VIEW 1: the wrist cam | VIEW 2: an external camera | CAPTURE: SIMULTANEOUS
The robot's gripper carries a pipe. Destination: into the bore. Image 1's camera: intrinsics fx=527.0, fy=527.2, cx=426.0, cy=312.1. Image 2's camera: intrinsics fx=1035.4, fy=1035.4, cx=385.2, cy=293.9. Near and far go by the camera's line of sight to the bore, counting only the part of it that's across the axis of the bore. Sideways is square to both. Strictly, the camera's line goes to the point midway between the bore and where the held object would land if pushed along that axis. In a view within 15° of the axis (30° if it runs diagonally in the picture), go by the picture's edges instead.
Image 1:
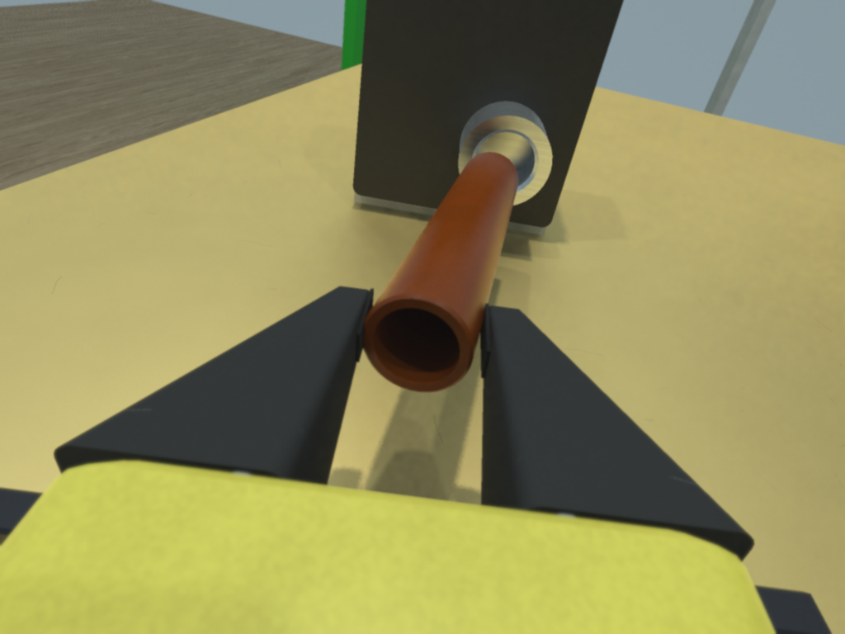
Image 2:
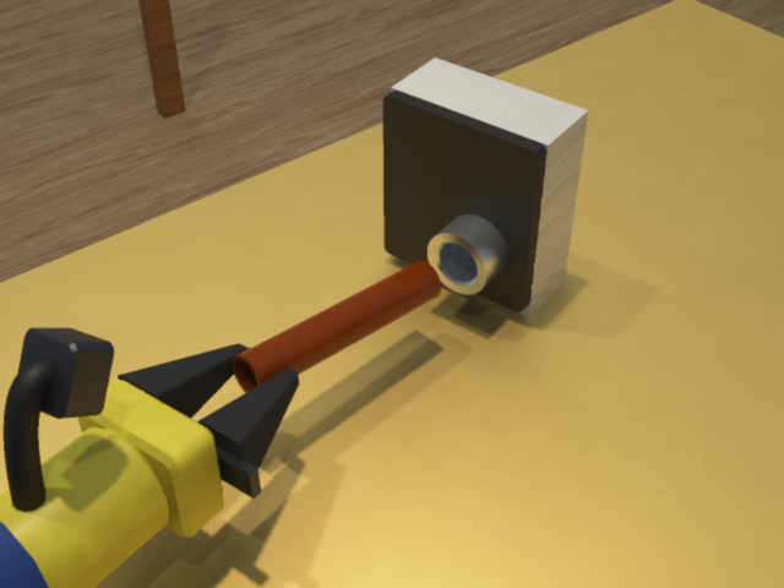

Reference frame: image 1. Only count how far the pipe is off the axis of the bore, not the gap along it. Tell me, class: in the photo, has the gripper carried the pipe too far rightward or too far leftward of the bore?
It has carried it too far leftward.

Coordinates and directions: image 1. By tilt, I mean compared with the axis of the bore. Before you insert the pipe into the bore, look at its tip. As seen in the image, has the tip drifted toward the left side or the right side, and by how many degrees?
The right side, 7 degrees

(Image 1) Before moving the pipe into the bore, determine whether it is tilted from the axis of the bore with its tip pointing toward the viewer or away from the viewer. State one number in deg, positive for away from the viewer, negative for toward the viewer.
8
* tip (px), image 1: (489, 181)
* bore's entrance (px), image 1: (504, 163)
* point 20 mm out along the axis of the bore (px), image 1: (506, 179)
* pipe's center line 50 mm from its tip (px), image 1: (473, 218)
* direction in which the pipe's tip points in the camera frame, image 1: [0.22, -0.47, 0.85]
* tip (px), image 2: (426, 279)
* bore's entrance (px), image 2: (456, 264)
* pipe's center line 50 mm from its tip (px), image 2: (365, 312)
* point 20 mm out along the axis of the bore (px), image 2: (437, 281)
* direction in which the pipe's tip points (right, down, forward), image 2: [0.72, -0.38, 0.59]
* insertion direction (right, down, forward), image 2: [0.60, -0.52, 0.61]
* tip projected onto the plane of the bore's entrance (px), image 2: (446, 261)
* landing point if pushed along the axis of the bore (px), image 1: (488, 163)
